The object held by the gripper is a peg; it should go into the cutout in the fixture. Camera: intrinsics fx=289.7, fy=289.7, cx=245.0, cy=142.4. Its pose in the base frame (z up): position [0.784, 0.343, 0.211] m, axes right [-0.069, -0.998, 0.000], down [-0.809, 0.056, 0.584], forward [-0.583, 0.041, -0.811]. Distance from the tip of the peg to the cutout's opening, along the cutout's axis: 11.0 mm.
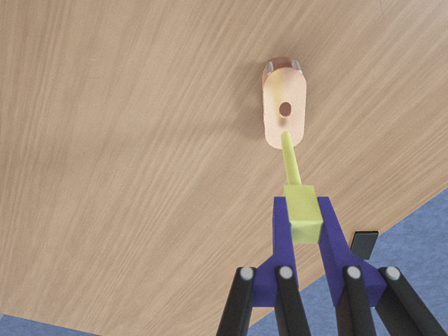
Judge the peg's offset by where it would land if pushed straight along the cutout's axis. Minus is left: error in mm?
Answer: -4.2 mm
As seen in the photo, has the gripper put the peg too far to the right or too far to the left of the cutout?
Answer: It has put it too far to the left.
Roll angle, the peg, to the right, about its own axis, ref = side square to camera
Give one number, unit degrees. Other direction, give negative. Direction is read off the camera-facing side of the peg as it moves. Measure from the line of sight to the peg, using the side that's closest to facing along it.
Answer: +14
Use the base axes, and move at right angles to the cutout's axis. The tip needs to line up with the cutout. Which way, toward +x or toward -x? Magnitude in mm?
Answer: +x, 17.3 mm
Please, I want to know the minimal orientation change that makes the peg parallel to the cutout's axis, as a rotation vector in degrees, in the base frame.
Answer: [1, -4, 0]
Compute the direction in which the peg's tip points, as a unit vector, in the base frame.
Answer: [-0.07, -0.01, -1.00]
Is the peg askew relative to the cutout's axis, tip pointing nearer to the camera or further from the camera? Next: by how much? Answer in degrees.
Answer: Further, 4°
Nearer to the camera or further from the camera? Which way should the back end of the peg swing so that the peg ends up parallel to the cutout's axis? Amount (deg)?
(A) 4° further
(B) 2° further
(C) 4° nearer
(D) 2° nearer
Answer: A
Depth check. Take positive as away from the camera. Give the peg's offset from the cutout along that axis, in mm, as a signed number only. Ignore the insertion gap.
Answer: +16.8
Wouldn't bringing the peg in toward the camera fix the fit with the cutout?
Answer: Yes
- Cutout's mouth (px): [285, 110]
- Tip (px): [285, 137]
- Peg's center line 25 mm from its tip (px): [289, 156]
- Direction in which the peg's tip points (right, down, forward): [0.02, -0.52, 0.85]
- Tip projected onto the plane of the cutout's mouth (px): [283, 129]
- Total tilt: 4°
